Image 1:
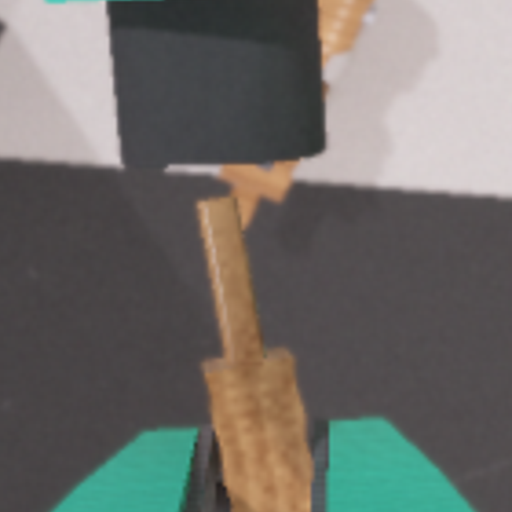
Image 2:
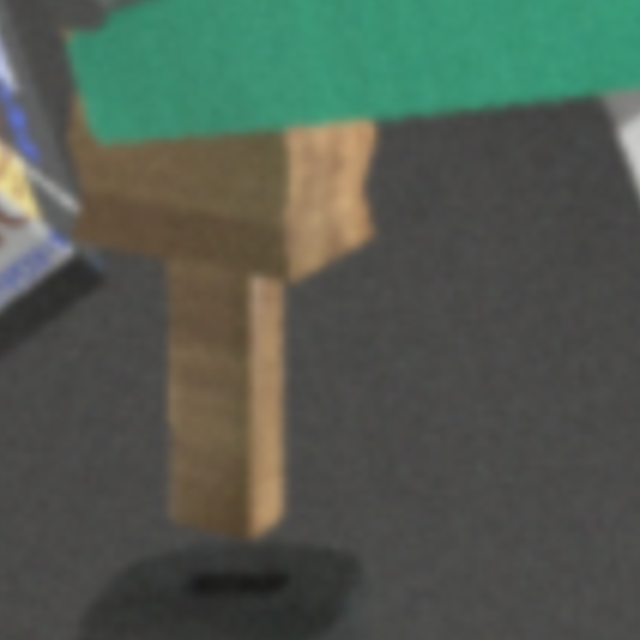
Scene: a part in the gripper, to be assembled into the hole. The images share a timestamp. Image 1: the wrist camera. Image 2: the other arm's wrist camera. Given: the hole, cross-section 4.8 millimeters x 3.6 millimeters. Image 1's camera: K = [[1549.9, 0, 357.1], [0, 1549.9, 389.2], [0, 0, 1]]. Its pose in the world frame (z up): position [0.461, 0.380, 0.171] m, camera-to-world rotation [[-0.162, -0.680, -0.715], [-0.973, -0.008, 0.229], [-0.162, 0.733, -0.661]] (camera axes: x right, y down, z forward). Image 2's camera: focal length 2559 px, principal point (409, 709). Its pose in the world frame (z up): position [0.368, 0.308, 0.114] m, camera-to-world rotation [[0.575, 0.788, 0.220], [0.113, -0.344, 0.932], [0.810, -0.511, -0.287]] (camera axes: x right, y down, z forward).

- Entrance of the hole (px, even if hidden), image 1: (205, 158)
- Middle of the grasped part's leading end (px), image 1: (216, 198)
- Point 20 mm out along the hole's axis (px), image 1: (223, 395)
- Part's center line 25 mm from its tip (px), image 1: (270, 493)
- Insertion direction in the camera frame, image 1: [-0.05, -0.97, -0.25]
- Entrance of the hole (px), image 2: (236, 583)
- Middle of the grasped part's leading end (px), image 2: (226, 519)
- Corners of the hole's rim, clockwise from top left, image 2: (194, 572), (292, 571), (278, 595), (177, 595)
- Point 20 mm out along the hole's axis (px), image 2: (203, 151)
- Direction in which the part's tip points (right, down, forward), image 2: [-0.02, 0.88, 0.48]
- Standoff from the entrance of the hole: 3.3 mm
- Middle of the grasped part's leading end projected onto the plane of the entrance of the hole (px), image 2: (231, 588)
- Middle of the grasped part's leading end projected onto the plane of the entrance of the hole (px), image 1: (213, 158)
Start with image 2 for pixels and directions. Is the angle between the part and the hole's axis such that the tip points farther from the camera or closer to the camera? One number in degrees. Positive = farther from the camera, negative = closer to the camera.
9
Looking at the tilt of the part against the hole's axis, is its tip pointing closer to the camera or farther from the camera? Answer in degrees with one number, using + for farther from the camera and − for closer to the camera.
9
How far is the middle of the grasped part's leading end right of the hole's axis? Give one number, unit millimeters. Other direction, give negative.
-0.2
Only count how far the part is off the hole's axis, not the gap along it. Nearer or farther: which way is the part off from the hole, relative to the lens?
Nearer
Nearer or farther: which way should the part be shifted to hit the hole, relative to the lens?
Farther
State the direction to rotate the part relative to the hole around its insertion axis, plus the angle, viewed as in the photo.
counterclockwise, 19°
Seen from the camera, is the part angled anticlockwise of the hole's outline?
No
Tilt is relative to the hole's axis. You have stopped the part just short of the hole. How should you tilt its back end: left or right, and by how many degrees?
Left, 3°
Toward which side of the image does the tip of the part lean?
Left
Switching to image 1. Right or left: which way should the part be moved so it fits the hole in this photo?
left
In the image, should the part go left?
Yes
